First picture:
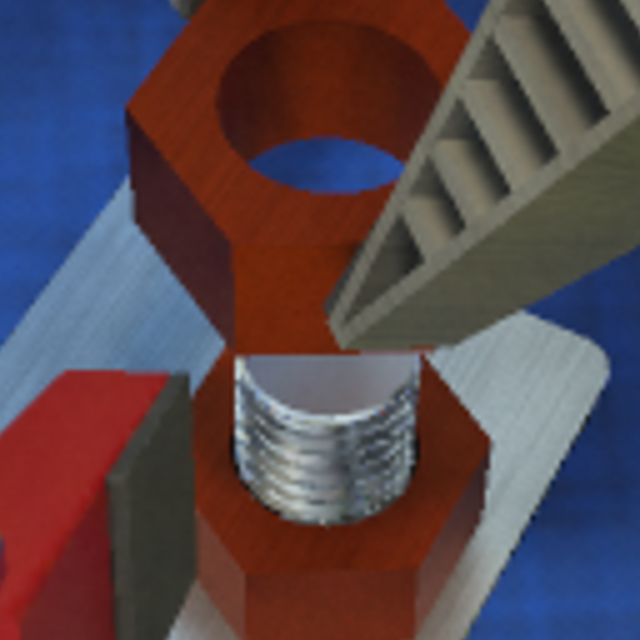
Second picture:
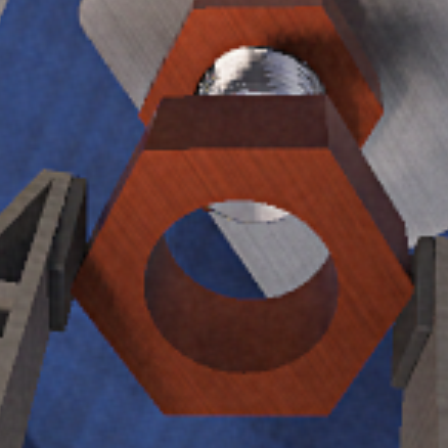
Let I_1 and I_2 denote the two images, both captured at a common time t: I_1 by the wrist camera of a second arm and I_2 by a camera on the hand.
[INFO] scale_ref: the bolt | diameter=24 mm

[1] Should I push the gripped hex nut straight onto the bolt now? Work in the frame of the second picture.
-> Yes. It's lined up and straight, so push it straight on.
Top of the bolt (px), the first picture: (328, 343)
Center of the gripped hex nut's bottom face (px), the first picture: (327, 220)
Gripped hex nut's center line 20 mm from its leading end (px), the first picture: (331, 106)
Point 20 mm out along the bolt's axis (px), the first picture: (331, 244)
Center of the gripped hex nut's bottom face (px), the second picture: (249, 223)
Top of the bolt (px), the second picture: (254, 161)
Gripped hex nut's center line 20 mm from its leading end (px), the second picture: (241, 289)
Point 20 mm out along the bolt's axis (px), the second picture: (248, 212)
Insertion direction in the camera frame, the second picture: [0.05, -0.46, 0.89]
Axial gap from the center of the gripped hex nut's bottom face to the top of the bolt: 24 mm
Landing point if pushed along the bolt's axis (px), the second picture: (256, 159)
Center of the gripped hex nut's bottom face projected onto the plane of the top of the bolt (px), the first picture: (324, 342)
